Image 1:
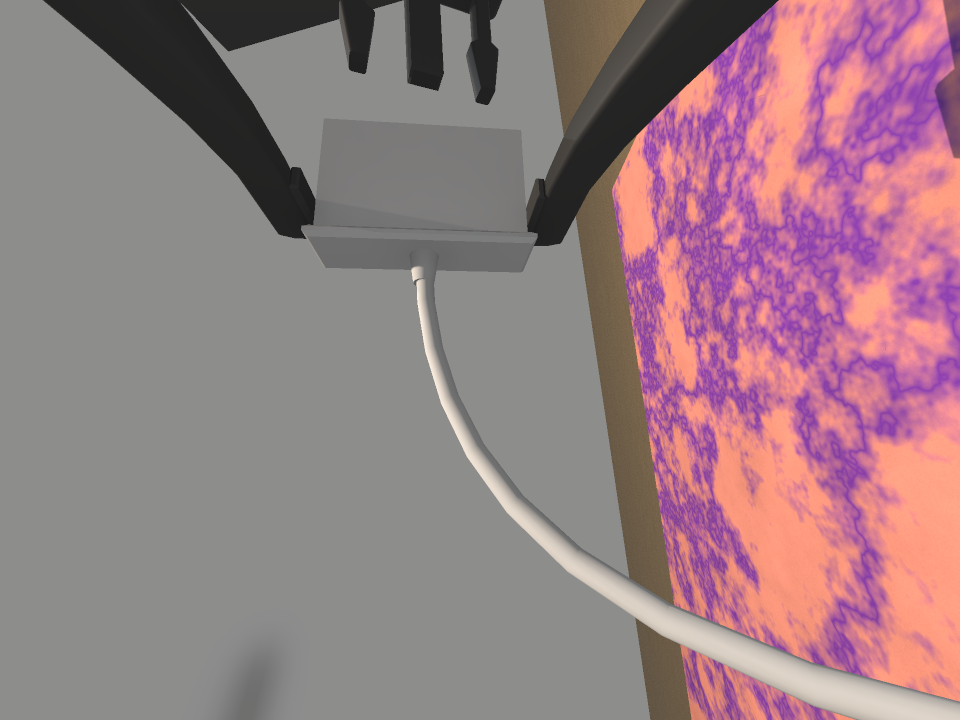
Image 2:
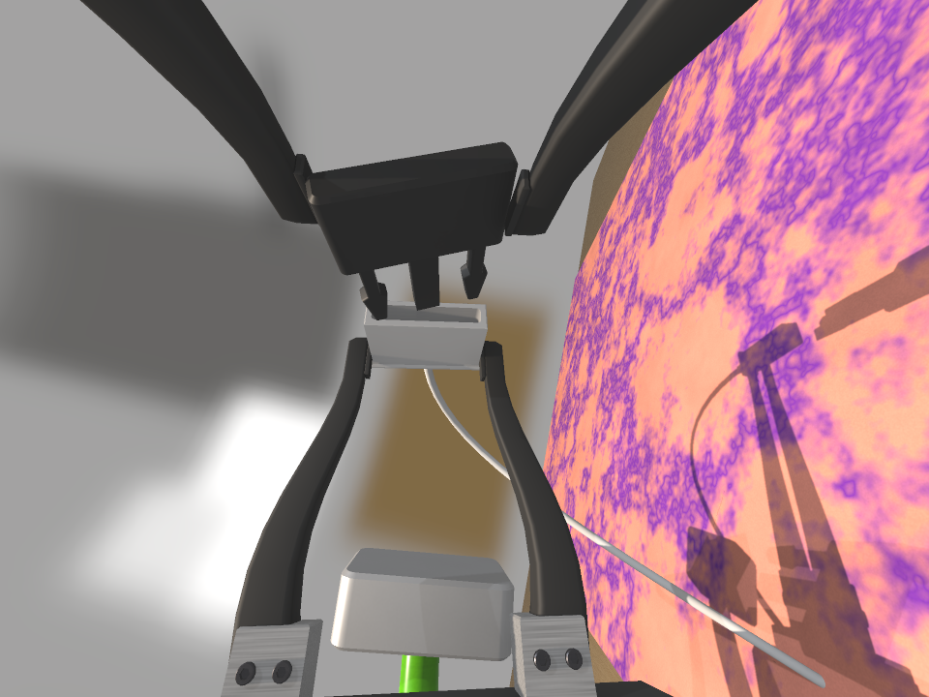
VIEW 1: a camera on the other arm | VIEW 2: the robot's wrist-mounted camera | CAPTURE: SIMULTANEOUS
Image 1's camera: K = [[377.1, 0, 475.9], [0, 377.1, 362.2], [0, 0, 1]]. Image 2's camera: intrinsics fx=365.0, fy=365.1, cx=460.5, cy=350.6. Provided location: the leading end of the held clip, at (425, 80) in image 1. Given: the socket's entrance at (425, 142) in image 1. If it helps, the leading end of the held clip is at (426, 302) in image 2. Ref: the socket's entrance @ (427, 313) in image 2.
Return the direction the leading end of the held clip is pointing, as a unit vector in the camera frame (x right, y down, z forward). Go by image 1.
[0.06, 0.99, -0.12]
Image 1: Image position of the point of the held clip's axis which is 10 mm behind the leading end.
(423, 39)
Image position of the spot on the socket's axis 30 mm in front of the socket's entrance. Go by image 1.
(427, 41)
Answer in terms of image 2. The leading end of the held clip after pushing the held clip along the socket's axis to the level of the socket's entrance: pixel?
(426, 325)
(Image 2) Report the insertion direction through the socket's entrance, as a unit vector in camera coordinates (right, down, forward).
[-0.08, 0.51, 0.86]
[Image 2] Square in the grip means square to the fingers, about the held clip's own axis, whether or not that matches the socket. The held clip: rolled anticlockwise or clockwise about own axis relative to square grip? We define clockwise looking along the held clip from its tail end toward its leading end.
Anticlockwise
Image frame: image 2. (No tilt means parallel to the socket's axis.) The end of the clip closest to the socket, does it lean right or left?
It leans right.
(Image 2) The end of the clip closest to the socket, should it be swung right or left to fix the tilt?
It should be swung left.
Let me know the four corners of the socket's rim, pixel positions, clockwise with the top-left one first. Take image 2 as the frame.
(372, 304), (480, 308), (481, 322), (370, 319)
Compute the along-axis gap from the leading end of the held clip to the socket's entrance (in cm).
1.2
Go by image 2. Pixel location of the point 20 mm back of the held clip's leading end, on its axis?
(422, 261)
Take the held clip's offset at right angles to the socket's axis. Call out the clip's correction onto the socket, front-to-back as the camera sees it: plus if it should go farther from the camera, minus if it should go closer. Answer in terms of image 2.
+5 mm
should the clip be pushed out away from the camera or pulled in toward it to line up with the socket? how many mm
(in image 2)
pushed out away from the camera, 5 mm
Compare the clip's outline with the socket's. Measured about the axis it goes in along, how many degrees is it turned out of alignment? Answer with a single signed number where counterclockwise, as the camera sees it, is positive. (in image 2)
+15 degrees
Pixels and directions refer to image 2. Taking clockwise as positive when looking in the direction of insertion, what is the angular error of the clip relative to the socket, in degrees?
-15°
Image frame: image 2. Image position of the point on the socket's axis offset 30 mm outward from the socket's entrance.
(427, 246)
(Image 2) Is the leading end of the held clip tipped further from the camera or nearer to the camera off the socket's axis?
Further
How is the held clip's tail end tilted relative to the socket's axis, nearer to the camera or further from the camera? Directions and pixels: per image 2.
Nearer
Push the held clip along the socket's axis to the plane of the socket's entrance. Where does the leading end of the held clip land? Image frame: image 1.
(424, 124)
